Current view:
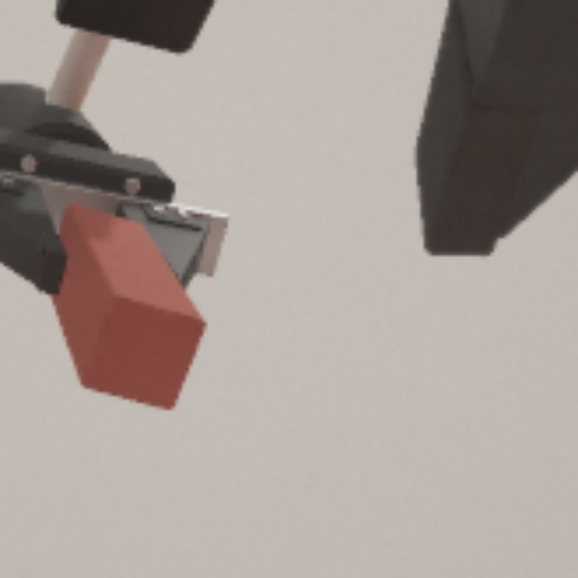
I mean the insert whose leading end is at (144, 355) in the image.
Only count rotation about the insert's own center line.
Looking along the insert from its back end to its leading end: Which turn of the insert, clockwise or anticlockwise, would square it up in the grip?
clockwise

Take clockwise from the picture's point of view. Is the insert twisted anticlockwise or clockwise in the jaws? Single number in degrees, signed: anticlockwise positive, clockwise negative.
-5.8

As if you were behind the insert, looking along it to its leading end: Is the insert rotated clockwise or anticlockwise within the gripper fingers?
anticlockwise
